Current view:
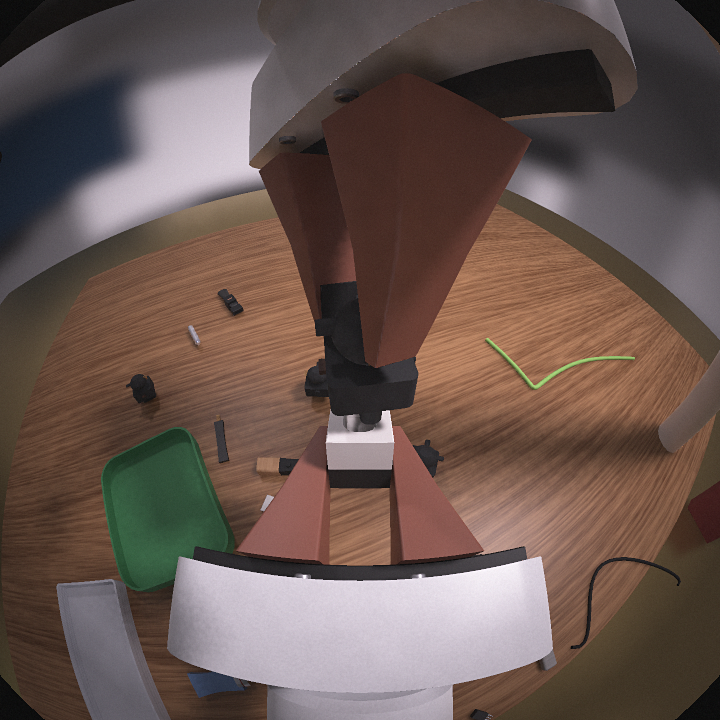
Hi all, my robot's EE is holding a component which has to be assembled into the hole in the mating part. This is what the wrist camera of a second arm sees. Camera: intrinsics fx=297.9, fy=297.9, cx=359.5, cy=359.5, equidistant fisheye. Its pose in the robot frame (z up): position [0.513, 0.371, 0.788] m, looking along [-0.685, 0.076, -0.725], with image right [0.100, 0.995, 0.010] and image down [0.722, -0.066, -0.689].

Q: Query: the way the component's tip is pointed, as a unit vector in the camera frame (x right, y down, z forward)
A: [0.02, 0.73, 0.69]
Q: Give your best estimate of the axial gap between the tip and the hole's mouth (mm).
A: 4.0
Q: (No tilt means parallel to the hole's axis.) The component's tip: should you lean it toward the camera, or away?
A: toward
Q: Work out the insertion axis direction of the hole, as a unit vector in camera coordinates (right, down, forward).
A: [0.00, 0.90, 0.43]
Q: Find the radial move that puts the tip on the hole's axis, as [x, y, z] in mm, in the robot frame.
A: [-0.3, -2.7, 0.0]
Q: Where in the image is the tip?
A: (367, 401)
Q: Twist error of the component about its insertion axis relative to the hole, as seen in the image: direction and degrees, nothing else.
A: counterclockwise 7.5°
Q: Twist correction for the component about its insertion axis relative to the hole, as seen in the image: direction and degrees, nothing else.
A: clockwise 7.5°
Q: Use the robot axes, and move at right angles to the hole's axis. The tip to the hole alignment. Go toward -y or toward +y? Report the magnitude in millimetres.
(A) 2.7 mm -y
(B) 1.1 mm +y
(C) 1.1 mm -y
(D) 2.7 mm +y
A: A
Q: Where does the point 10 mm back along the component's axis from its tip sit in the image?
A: (367, 383)
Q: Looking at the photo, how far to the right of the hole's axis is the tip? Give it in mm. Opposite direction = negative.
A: 2.7
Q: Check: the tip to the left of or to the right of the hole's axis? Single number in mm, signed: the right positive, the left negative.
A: 2.7
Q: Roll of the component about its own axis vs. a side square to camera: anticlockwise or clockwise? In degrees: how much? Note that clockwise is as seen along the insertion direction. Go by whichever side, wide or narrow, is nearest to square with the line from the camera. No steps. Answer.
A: 8.7 deg anticlockwise
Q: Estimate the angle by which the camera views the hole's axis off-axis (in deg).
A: 55.1
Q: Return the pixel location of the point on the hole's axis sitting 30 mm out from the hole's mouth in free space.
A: (359, 335)
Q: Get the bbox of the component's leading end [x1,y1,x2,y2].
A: [355, 381, 380, 424]
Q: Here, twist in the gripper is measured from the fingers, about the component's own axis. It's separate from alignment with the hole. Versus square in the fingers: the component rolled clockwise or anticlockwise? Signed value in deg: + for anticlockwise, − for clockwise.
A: -26.0
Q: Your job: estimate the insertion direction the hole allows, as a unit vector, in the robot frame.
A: [0.36, -0.03, -0.93]
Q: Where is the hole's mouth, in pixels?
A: (359, 410)
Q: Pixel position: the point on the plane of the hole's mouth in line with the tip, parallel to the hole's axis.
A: (367, 410)
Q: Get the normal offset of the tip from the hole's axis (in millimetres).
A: 2.7
